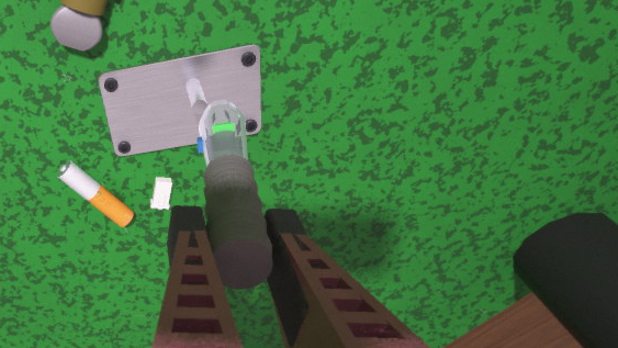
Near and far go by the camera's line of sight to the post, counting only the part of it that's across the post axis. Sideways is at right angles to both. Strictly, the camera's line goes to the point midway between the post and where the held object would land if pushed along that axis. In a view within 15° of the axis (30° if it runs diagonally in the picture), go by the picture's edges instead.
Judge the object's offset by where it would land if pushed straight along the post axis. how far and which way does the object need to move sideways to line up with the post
6 mm left
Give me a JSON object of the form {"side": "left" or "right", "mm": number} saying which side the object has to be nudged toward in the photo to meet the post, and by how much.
{"side": "left", "mm": 6}
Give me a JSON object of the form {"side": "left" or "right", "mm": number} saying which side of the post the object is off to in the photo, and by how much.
{"side": "right", "mm": 6}
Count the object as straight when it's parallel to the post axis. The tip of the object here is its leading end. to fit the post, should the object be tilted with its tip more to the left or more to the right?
left
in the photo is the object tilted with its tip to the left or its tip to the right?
right
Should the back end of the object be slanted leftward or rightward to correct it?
It should be slanted rightward.
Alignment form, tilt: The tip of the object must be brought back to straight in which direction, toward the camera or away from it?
The tip must be brought back 10° toward the camera.
